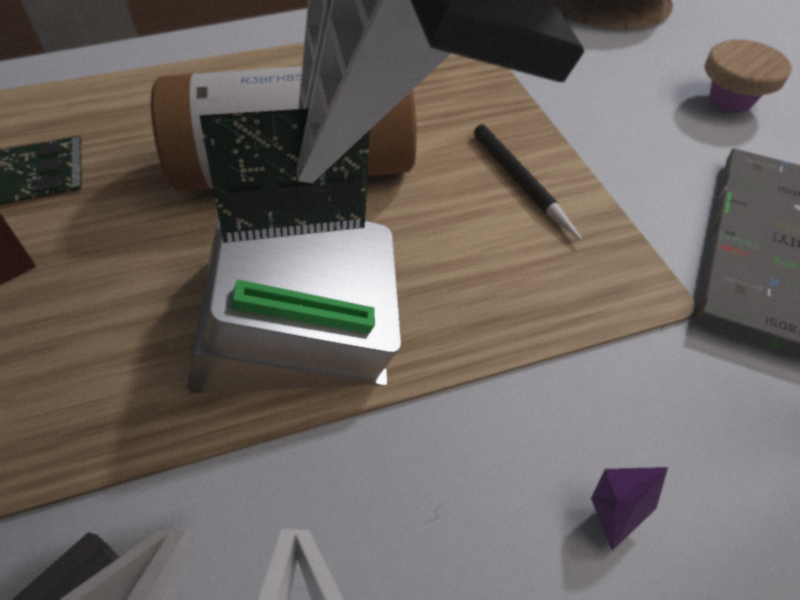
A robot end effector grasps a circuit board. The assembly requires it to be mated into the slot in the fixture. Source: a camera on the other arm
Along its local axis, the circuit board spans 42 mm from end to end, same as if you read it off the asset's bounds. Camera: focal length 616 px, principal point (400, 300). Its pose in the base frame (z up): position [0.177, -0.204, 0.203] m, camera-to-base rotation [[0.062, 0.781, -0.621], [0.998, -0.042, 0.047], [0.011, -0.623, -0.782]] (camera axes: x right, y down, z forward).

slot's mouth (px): (308, 303)
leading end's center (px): (295, 234)
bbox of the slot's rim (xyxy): [243, 287, 367, 318]
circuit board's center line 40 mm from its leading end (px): (287, 118)
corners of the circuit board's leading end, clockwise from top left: (224, 239), (363, 225), (364, 228), (224, 243)
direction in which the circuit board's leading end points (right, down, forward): [-0.08, 0.65, 0.76]
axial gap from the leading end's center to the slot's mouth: 30.8 mm
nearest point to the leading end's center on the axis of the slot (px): (335, 244)
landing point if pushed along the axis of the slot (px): (272, 295)
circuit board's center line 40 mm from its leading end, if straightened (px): (336, 129)

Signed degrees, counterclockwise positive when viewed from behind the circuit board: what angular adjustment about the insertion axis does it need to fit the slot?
-10

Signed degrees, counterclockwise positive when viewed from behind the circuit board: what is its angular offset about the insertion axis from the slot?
+10

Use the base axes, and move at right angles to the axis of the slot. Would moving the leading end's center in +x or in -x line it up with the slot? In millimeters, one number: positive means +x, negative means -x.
+0.4

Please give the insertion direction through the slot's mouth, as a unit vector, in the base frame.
[0.00, -0.37, -0.93]

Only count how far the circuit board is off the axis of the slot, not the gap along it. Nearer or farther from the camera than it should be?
nearer

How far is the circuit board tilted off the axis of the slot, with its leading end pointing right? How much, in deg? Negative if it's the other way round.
+17

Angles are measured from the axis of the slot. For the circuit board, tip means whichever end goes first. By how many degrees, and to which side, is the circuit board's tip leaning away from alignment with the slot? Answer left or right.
17 degrees, right

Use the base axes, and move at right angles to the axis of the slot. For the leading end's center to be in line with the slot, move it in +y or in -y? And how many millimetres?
+y, 11.6 mm

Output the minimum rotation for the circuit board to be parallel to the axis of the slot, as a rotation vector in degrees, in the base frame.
[-18, 2, -1]
